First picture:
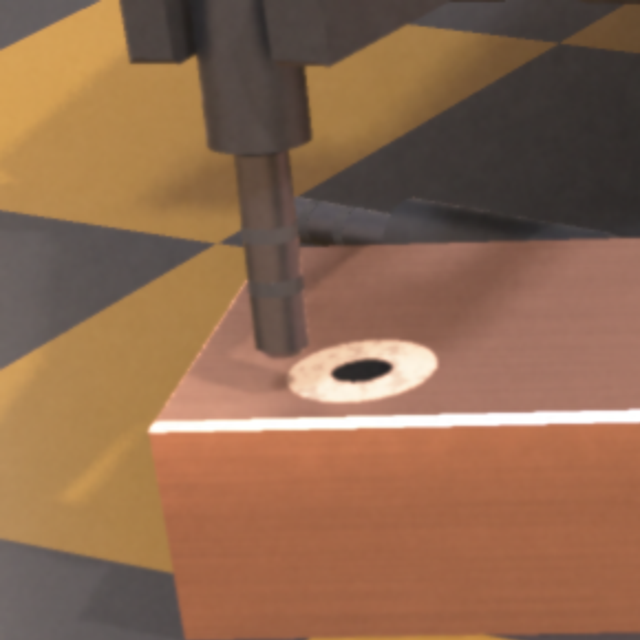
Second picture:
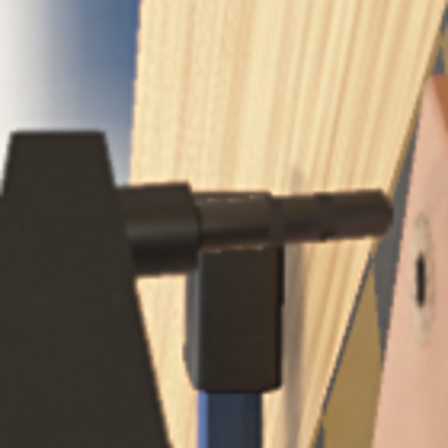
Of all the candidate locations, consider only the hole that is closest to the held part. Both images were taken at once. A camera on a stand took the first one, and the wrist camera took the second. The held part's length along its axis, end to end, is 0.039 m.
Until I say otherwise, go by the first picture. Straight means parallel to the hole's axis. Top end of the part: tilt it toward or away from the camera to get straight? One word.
toward
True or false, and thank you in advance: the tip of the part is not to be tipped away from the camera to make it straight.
False
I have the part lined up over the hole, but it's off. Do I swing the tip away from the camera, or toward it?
Away from the camera.
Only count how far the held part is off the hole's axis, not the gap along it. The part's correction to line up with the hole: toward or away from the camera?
Away
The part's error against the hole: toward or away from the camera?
Toward
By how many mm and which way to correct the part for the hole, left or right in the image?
5 mm right
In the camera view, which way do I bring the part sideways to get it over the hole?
To the right
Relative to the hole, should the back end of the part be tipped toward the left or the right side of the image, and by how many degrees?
Toward the left side, 3 degrees
